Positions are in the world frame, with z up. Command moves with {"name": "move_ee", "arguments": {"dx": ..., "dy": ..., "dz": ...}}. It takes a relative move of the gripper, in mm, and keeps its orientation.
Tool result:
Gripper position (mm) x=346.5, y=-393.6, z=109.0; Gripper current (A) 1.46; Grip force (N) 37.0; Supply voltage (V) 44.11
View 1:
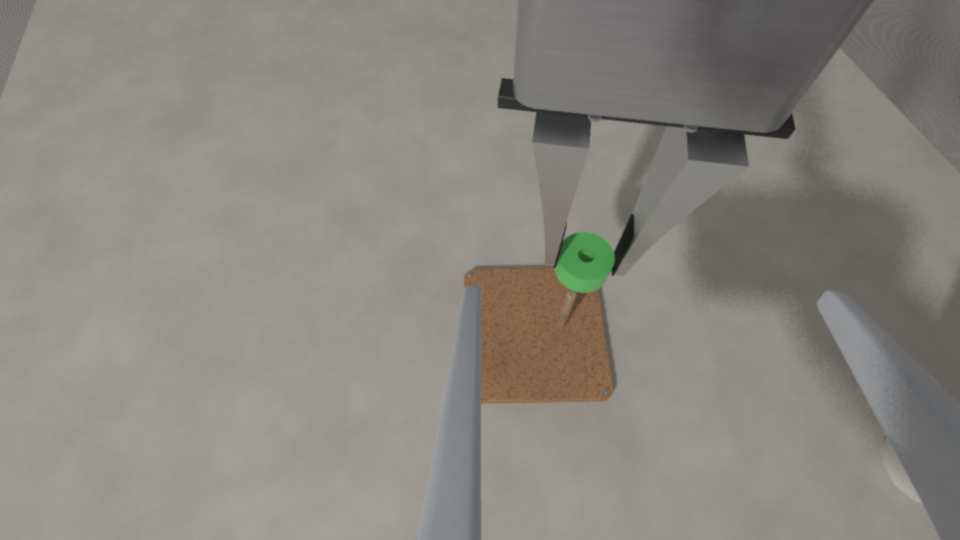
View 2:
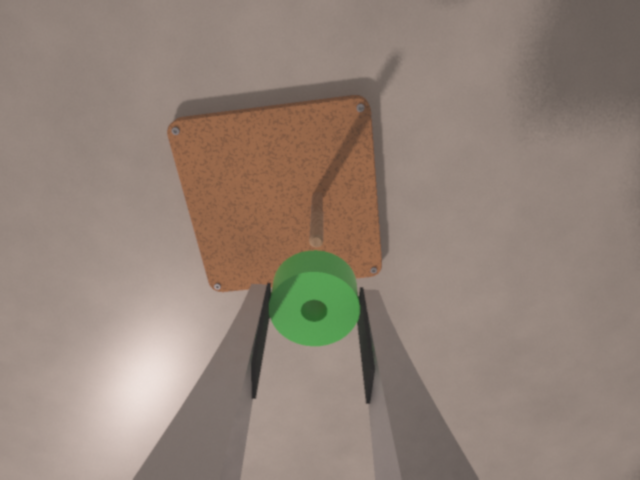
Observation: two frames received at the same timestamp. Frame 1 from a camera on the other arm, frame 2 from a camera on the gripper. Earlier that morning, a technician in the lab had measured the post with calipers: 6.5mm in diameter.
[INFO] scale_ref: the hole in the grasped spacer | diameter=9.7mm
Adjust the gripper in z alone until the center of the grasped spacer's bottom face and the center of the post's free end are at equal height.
{"name": "move_ee", "arguments": {"dx": 0.0, "dy": 0.0, "dz": -35.9}}
